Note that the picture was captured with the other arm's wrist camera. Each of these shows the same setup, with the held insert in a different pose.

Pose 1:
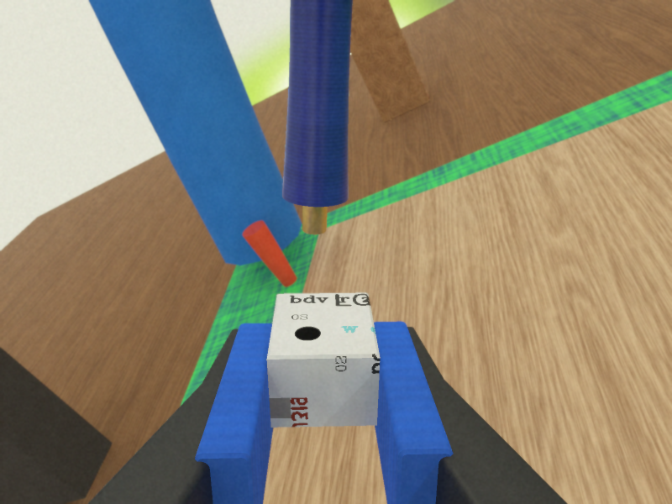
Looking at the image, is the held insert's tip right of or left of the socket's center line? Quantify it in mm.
1.6 mm right
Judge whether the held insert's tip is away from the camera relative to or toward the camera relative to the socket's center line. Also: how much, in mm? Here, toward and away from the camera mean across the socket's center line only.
0.4 mm away
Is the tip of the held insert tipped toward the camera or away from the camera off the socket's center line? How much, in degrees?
0.4 degrees away
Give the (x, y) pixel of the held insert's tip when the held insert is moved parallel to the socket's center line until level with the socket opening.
(315,332)

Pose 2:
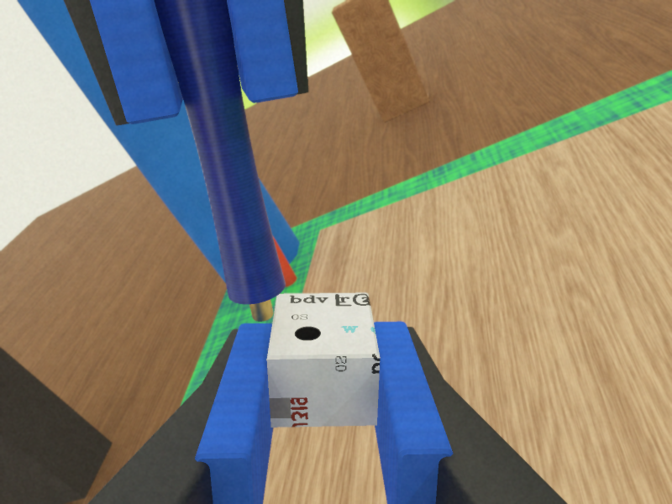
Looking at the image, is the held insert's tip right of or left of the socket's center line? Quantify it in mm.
8.8 mm left
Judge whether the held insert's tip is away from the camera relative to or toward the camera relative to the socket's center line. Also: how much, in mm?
6.9 mm away
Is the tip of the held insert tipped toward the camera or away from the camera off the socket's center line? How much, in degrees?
0.9 degrees away
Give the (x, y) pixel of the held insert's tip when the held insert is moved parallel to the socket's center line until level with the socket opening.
(263,317)

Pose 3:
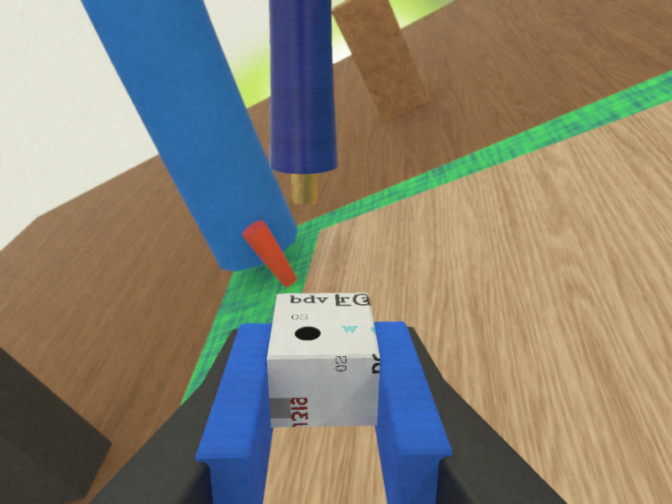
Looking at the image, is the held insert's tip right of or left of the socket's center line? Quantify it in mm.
0.0 mm
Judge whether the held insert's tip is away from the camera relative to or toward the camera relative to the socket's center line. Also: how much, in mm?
0.0 mm
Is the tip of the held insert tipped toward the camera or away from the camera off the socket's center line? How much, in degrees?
0.0 degrees
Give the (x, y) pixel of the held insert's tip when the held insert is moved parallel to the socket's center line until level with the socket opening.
(307,333)
